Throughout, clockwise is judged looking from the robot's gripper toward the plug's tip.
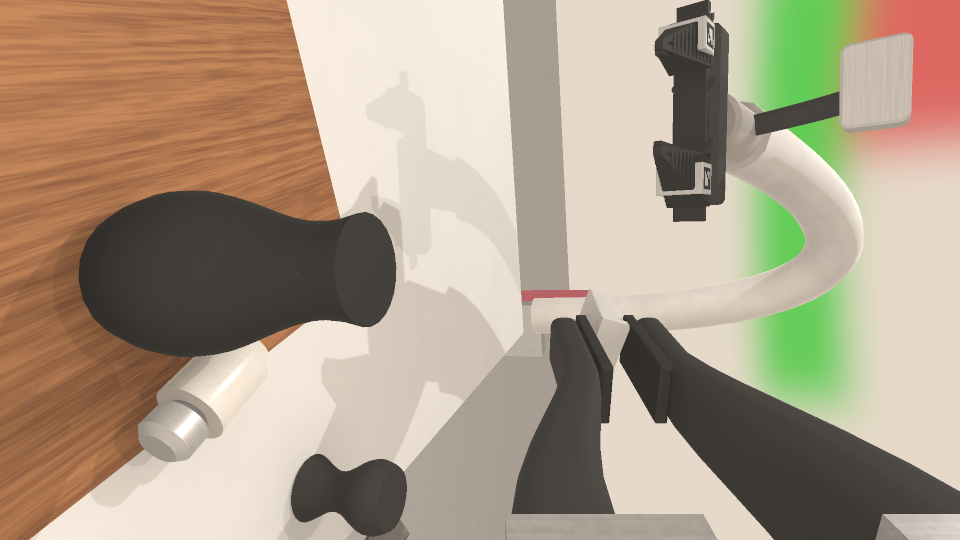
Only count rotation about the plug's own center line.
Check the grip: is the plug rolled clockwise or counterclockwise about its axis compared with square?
Clockwise
